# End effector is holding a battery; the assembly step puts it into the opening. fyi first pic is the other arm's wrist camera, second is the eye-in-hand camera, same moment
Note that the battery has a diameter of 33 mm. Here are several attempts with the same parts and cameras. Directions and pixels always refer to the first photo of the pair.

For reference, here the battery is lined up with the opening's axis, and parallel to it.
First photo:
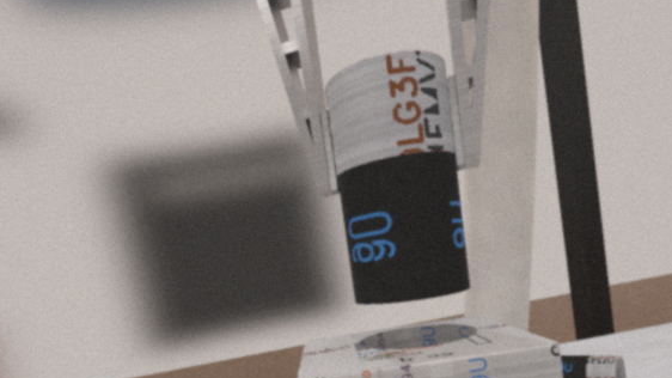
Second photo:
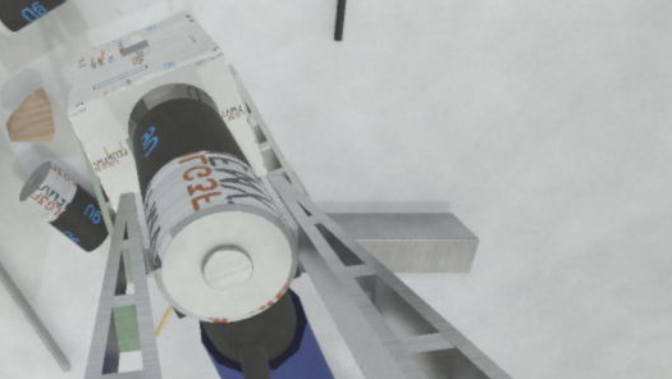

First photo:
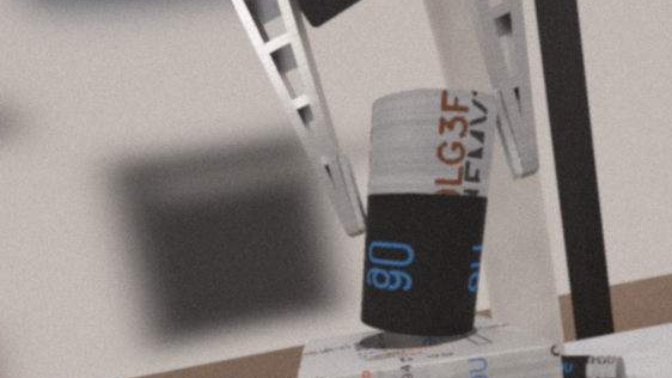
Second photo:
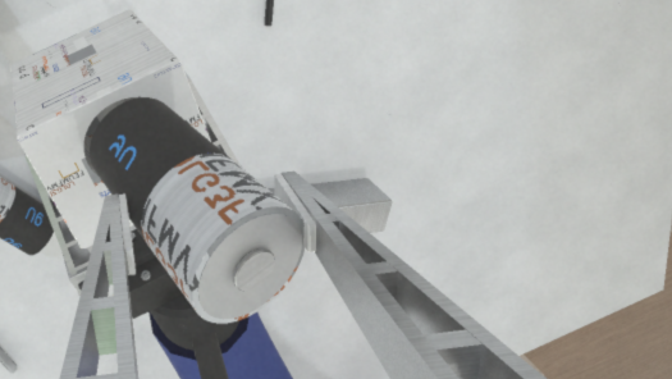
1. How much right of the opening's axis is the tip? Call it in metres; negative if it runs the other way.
0.0002

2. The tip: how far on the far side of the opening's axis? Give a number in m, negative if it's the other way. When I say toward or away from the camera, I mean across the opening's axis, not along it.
0.0022

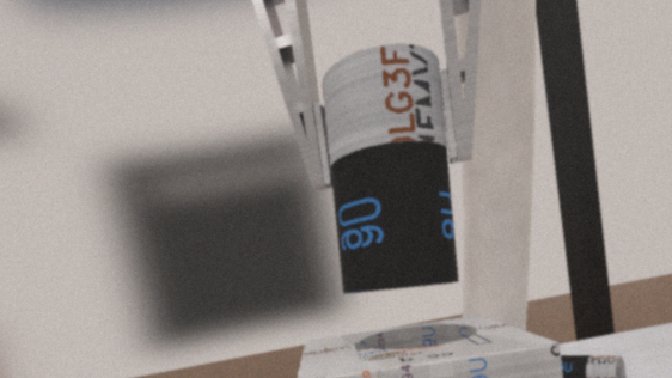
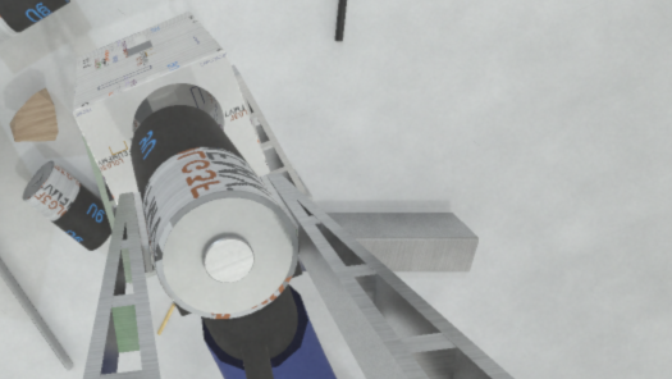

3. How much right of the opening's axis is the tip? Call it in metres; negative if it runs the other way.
-0.0030

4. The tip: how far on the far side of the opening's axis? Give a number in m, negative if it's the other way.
-0.0013

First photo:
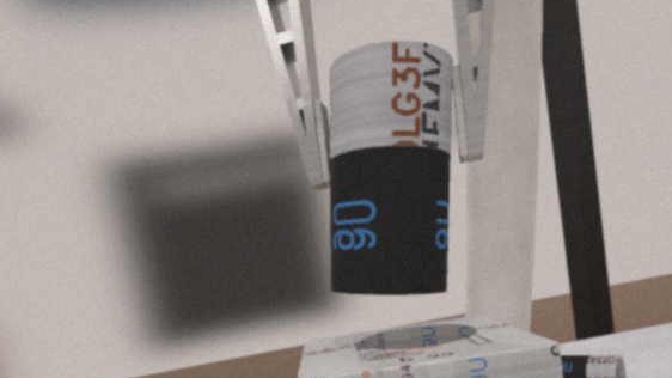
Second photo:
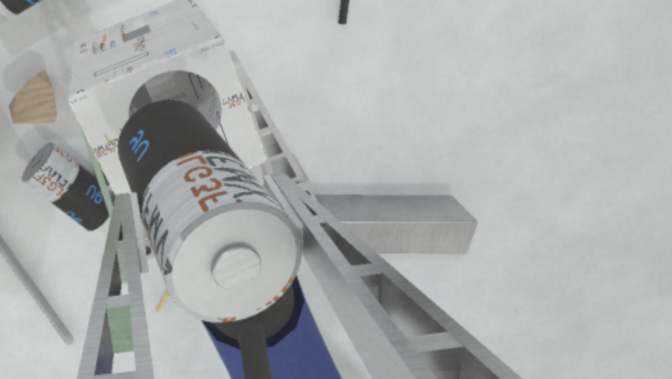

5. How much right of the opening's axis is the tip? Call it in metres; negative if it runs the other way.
-0.0066

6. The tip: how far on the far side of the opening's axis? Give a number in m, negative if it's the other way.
-0.0027

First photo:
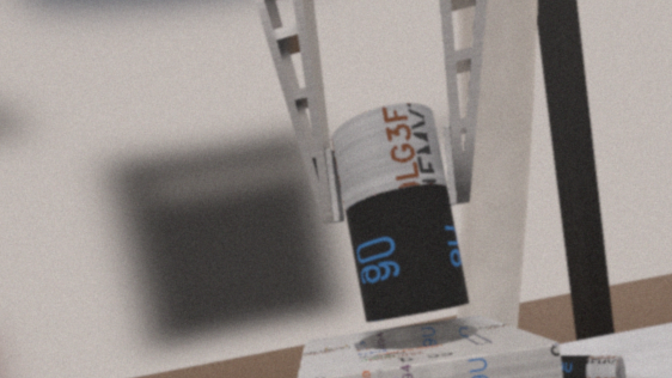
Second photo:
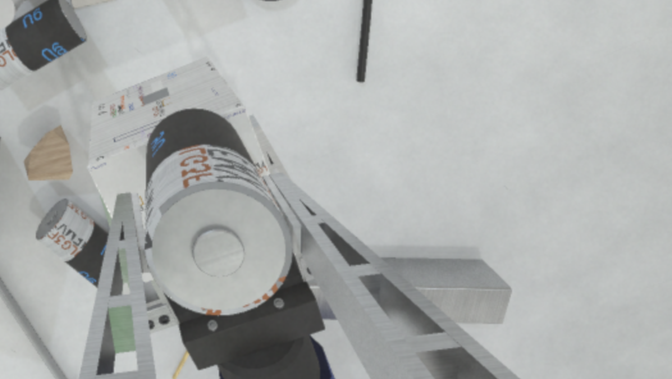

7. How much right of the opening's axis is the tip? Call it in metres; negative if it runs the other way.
0.0009

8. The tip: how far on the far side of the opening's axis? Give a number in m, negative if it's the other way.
0.0135
